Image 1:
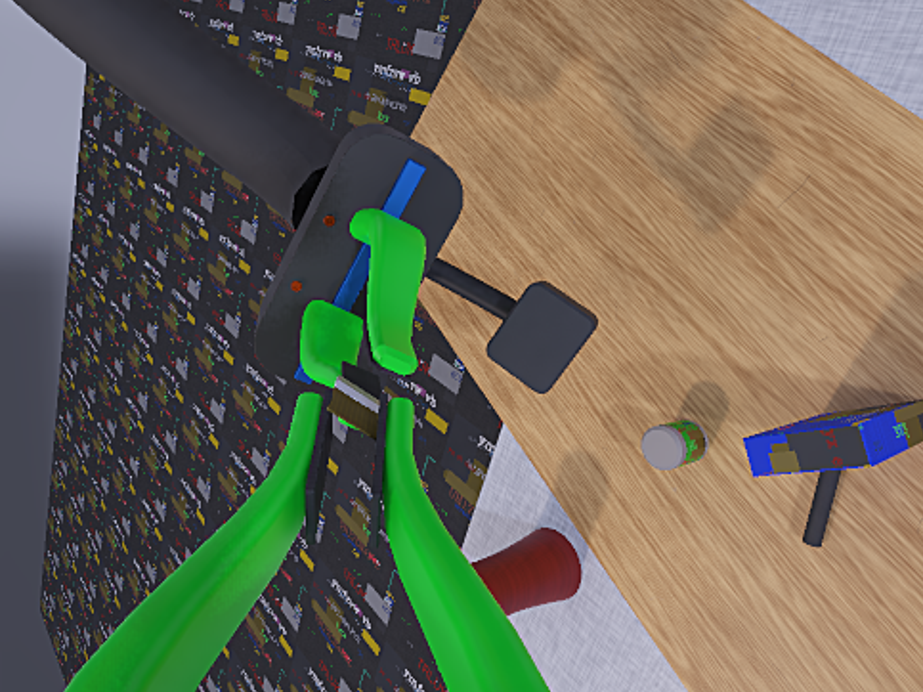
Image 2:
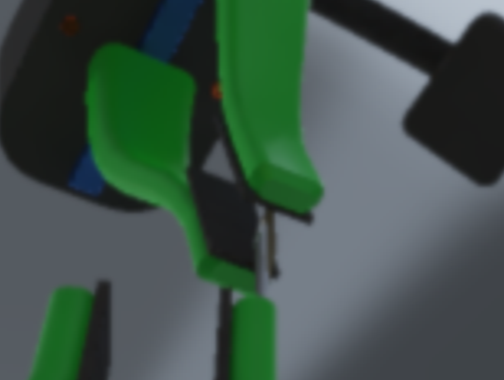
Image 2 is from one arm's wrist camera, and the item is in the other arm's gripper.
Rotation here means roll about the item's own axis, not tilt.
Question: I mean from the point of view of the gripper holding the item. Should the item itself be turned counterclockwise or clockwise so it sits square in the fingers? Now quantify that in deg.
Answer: 30.6 deg counterclockwise
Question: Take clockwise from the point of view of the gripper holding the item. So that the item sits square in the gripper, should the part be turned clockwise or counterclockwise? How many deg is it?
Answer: 30.6 deg counterclockwise
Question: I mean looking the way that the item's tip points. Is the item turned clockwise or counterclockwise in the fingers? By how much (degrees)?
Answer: 30.6 deg clockwise
